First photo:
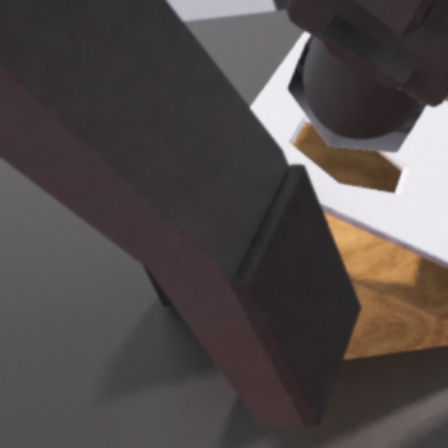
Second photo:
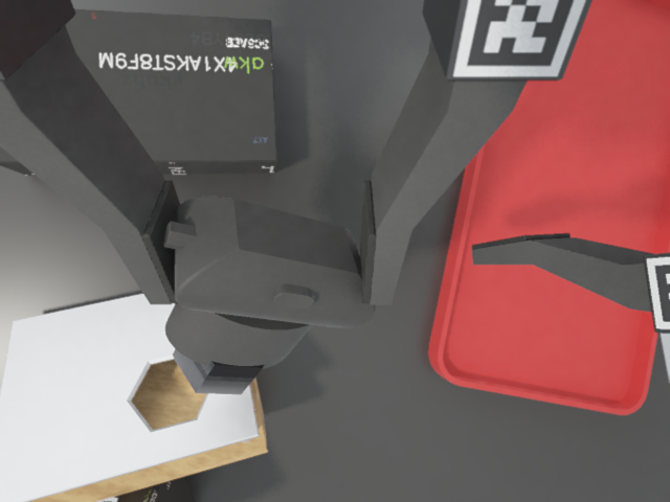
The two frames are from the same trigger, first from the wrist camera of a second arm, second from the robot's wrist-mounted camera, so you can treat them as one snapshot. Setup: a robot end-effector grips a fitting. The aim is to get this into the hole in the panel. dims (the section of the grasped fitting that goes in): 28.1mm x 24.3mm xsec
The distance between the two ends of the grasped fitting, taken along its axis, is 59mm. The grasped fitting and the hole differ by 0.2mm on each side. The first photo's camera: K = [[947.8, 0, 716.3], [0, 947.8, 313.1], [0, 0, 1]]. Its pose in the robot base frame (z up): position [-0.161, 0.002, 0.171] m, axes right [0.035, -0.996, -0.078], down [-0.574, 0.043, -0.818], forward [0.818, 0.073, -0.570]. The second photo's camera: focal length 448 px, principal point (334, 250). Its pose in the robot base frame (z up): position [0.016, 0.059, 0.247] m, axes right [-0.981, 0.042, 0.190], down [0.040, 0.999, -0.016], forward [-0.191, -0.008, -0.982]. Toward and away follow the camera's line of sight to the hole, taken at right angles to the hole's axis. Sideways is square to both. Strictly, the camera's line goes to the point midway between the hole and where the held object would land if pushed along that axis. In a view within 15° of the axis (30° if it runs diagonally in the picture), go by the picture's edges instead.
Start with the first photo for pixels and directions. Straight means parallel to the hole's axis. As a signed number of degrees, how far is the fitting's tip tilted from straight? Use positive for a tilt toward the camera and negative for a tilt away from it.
-30°
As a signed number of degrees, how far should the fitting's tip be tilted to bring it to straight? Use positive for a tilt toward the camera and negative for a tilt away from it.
+30°
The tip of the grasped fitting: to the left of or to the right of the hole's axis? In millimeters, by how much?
left, 4.0 mm
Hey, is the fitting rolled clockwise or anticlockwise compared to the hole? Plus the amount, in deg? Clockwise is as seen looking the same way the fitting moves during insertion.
clockwise, 4°
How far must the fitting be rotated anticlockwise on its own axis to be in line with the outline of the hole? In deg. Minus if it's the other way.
4
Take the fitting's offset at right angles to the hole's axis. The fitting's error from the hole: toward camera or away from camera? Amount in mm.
Toward camera, 19.1 mm.
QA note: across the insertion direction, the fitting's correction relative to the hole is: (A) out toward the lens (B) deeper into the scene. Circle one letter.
B
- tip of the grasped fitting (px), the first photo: (356, 101)
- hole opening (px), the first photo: (351, 155)
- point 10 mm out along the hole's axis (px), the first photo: (368, 121)
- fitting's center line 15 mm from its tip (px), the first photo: (376, 62)
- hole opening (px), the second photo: (171, 389)
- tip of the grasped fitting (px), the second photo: (215, 360)
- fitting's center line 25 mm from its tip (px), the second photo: (245, 315)
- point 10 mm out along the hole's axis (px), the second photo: (164, 378)
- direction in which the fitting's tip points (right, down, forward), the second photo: [-0.49, 0.65, 0.58]
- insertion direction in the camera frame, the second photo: [-0.02, 0.62, 0.79]
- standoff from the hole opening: 22.0 mm
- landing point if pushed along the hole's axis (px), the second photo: (227, 386)
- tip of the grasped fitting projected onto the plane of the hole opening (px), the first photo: (317, 182)
